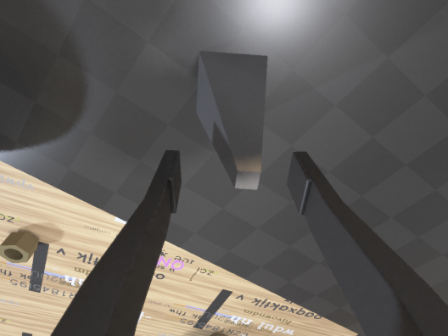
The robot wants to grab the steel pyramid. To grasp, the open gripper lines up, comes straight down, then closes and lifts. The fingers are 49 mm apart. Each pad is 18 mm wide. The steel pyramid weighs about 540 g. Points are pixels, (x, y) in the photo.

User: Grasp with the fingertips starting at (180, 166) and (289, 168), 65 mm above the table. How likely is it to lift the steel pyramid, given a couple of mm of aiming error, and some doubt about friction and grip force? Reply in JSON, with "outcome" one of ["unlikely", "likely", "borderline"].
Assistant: {"outcome": "borderline"}
